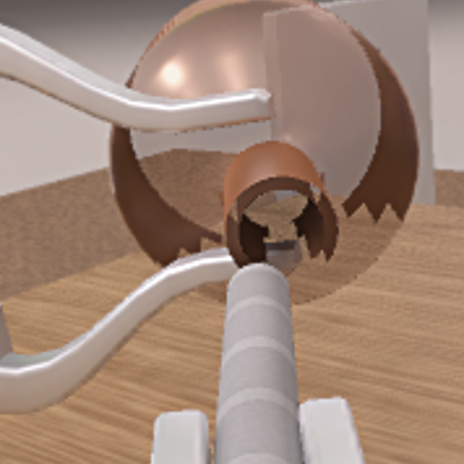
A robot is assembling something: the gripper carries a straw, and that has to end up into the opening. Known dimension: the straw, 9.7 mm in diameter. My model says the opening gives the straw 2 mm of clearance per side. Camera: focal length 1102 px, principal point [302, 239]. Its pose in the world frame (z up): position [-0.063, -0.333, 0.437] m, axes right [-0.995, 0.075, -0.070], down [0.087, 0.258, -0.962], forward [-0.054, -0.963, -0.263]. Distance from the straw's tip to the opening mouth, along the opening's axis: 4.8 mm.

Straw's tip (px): [258, 293]
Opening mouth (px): [281, 232]
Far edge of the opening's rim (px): [288, 272]
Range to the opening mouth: 17.5 cm
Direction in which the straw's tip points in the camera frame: [-0.04, -0.27, 0.96]
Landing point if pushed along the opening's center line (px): [257, 284]
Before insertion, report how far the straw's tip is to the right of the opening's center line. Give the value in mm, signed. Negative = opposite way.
-5.2
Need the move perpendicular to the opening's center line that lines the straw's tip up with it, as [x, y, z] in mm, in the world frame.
[-4.5, 0.1, 8.3]
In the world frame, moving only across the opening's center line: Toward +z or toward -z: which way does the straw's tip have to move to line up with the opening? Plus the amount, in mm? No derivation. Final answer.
+z, 8.3 mm
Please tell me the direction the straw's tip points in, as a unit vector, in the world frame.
[-0.04, -1.00, 0.01]
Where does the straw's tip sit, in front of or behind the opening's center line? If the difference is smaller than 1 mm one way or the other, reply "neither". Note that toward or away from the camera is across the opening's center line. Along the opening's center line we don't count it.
Behind
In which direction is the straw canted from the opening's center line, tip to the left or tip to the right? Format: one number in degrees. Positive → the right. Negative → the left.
+2
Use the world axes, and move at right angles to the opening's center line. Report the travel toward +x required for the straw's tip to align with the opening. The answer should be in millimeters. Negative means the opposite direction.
-4.5
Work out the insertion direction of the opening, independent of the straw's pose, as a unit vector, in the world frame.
[0.00, -1.00, 0.01]
